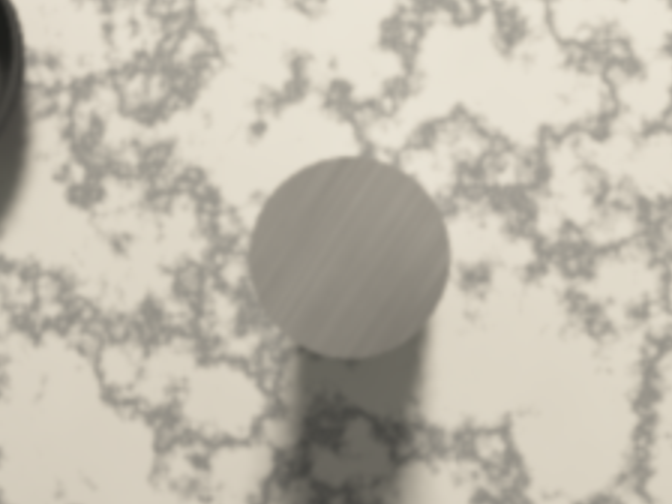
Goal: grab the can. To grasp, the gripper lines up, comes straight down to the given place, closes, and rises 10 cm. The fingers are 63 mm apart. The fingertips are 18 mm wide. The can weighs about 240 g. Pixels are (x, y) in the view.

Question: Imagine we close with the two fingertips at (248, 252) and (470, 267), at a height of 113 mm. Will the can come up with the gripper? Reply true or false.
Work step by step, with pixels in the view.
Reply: Way in: clear.
The fingers overlap it by 21 mm from their tips.
Width at the pads: 52 mm
Once gripped, the pads press on it head-on.
Weight: about 240 g
Center of mass: (361, 266), 1 mm horizontally from the middle of where it's gripped
The pads can hold that.
Answer: true
